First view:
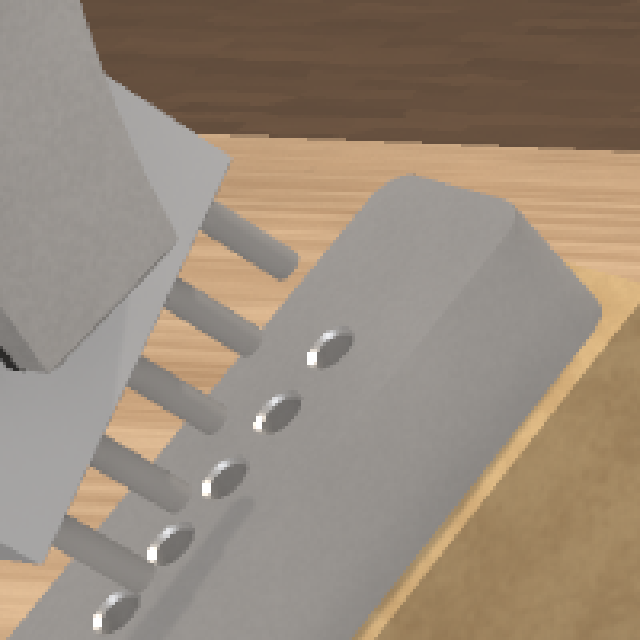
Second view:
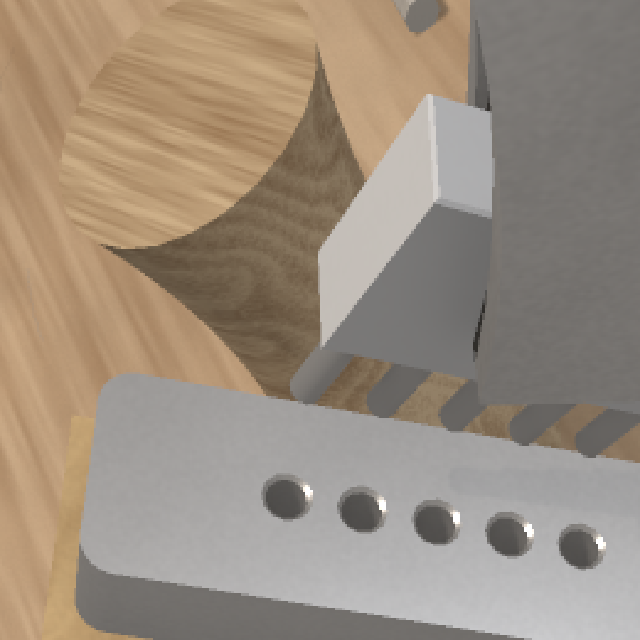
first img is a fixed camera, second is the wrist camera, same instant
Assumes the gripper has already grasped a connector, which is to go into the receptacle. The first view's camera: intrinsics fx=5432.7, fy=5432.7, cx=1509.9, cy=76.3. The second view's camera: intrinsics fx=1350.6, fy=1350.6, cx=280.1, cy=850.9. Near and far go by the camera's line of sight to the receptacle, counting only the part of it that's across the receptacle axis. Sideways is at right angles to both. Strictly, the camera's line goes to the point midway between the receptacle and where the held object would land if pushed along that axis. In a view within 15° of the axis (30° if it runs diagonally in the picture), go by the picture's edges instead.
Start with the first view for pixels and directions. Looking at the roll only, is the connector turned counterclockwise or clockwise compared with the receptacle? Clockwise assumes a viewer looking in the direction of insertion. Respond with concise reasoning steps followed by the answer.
Across its leading end, its midline runs from (135, 592) to (292, 251)
Matched to the receptacle, that would run from (121, 588) to (306, 253)
So it's rolled about 7° counterclockwise
Answer: Counterclockwise

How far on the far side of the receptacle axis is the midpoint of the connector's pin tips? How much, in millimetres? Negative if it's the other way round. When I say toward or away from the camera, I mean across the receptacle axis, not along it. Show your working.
The first view: leading end at (215, 419), receptacle at (225, 478)
The second view: leading end at (452, 417), receptacle at (436, 522)
Let g be the gap along the axis, d the offset away from the first view's camera, and s the offset to the right in the first view
s ≈ 3.1 mm
In the first view it looks 4.5 mm out along the axis: 0.85 g + 0.53 d = 4.5
In the second view it looks 9.3 mm out along the axis: 0.53 g - 0.83 d - 0.16 s = 9.3
Solving: g = 9.0 mm, d = -6.0 mm
Answer: -6.0

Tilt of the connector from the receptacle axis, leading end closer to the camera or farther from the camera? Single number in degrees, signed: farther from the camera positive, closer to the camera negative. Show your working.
If it were straight, the connector would be seen about 58° from end-on
It's seen about 56° from end-on
Its tail end leans 58 - 56 = 2° closer to the camera, so its leading end points farther from the camera
Answer: 2
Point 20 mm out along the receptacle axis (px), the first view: (95, 345)
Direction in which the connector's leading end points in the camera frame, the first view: [0.56, 0.48, 0.67]
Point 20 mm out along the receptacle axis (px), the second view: (500, 419)
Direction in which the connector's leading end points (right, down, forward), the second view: [-0.38, 0.19, 0.90]
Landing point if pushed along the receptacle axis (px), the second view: (426, 464)
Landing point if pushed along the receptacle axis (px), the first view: (273, 479)

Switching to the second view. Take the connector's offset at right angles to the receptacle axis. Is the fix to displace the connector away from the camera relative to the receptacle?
No
